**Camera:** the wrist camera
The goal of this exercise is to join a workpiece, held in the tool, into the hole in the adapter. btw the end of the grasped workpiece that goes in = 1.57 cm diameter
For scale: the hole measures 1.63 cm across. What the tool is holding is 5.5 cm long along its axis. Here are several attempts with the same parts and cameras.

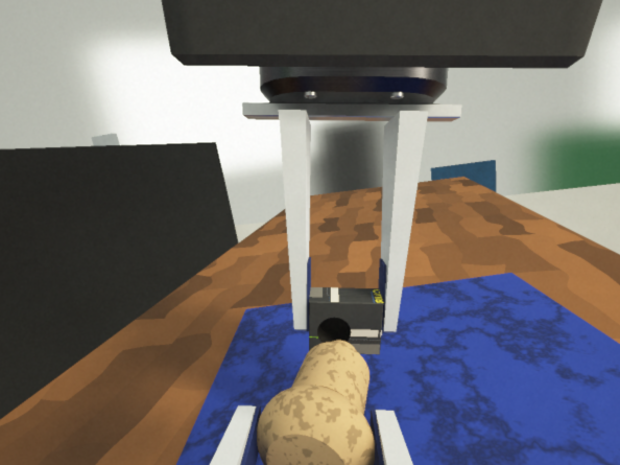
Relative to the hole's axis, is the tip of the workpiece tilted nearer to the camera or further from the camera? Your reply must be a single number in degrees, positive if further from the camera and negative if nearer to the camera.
0
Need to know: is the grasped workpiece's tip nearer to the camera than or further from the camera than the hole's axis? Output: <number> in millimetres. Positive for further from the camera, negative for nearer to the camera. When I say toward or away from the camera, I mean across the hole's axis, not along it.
3

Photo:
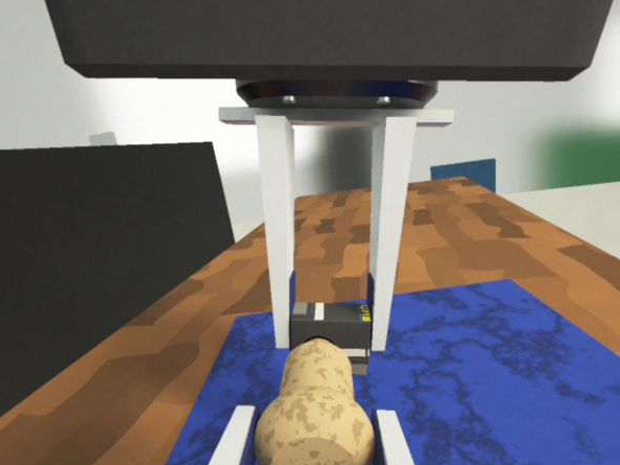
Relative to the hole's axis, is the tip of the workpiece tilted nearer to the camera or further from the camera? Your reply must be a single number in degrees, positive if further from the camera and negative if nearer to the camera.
0
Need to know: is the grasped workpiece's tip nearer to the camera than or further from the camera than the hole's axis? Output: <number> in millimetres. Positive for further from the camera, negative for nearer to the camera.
0

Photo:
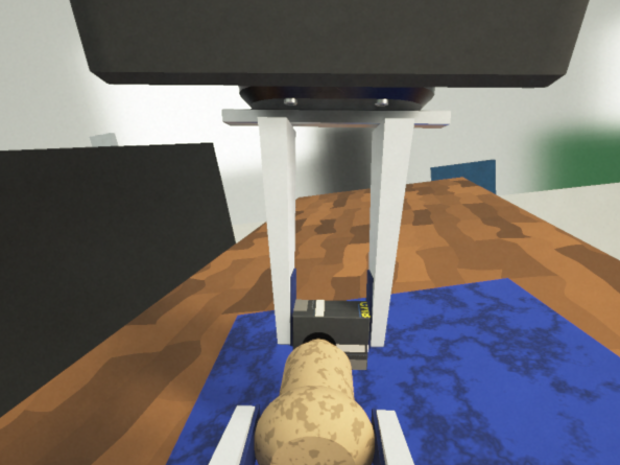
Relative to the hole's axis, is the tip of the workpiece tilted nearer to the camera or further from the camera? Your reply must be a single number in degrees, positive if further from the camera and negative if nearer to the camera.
0
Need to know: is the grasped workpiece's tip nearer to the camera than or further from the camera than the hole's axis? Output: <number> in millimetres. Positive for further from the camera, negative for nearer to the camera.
0

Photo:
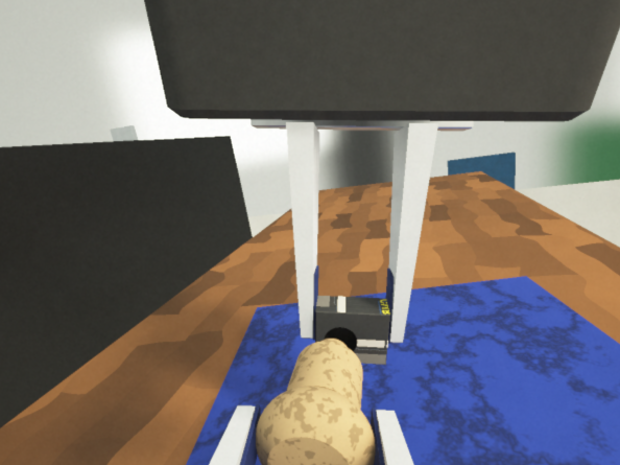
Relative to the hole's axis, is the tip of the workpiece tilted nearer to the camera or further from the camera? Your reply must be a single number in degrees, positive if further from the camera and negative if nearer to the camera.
0
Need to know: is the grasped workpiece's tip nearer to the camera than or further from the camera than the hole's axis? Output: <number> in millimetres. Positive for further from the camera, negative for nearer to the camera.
-3

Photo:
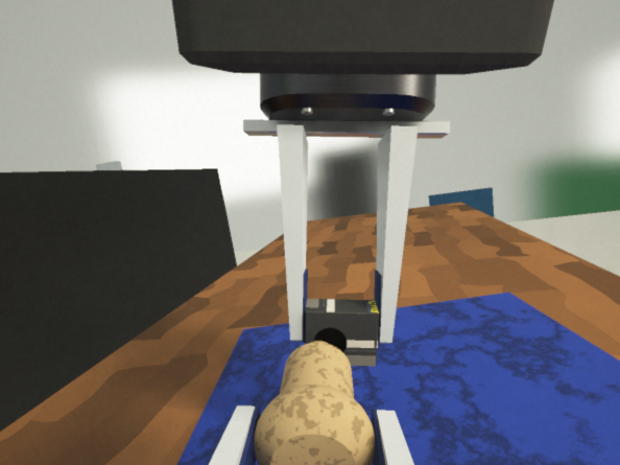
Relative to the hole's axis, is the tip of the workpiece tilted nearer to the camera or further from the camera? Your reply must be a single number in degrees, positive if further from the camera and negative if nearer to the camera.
-3
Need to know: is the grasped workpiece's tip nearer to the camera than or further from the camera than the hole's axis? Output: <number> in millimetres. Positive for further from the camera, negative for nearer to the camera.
0

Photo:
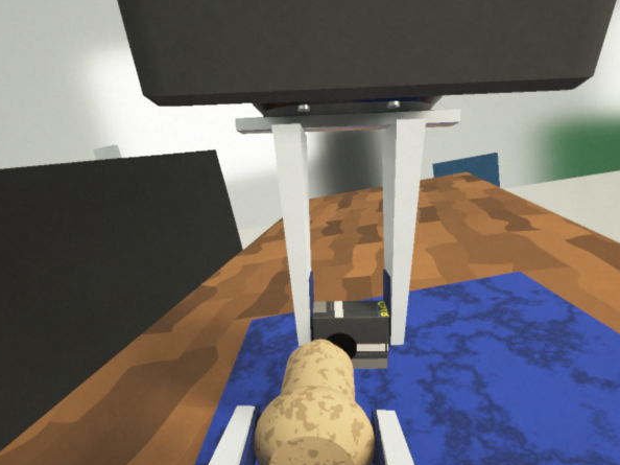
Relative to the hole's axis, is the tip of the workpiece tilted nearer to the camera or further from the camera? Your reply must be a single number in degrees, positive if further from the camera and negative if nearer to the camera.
0
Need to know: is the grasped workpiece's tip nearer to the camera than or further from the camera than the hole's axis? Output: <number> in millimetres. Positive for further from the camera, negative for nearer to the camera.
-2

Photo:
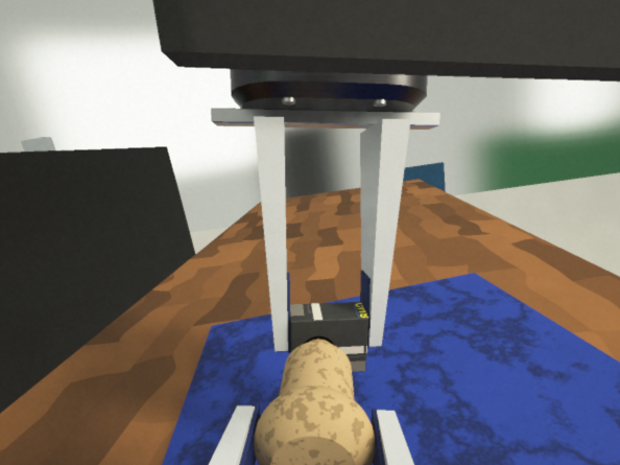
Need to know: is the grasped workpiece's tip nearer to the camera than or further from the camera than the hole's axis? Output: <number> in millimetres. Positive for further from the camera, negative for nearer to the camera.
0

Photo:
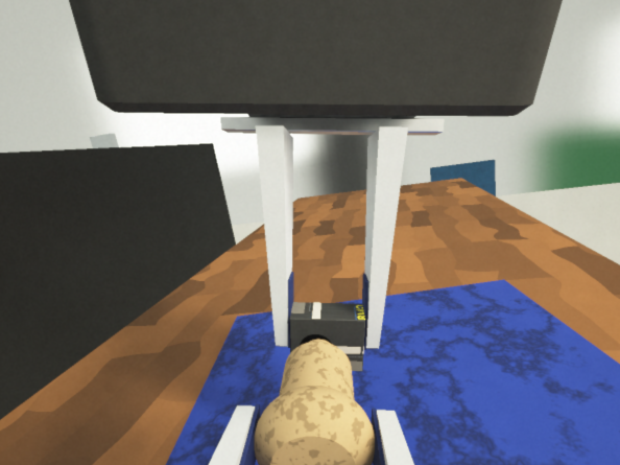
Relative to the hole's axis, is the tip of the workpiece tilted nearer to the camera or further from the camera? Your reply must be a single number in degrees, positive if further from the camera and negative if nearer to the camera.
0
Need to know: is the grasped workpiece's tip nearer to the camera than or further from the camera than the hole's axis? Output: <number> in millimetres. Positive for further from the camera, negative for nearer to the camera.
-3
